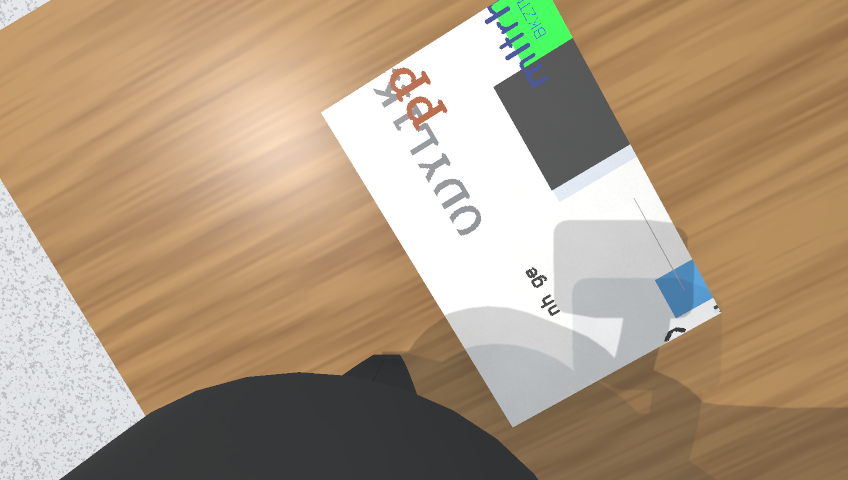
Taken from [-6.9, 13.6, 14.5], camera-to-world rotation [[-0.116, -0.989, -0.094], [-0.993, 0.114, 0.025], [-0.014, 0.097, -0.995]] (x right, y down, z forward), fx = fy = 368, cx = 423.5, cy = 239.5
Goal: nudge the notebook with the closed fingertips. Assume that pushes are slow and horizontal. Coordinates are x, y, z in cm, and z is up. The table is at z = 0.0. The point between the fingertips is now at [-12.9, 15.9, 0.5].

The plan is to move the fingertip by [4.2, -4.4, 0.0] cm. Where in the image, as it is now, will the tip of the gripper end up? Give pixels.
[487, 244]

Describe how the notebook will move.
It slides along with almost no turn.

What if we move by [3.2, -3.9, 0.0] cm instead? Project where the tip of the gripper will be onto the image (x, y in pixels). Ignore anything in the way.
[475, 271]

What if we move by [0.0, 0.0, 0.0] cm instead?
[387, 362]
